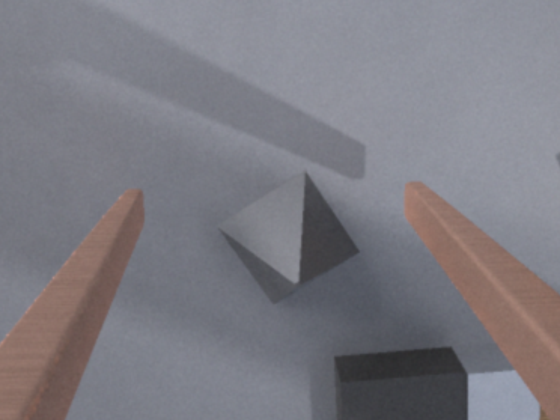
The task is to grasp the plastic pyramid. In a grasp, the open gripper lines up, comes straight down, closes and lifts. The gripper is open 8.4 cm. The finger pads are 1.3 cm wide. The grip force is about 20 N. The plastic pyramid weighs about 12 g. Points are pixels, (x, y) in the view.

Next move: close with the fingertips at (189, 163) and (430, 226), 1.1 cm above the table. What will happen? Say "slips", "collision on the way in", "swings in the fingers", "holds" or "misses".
misses
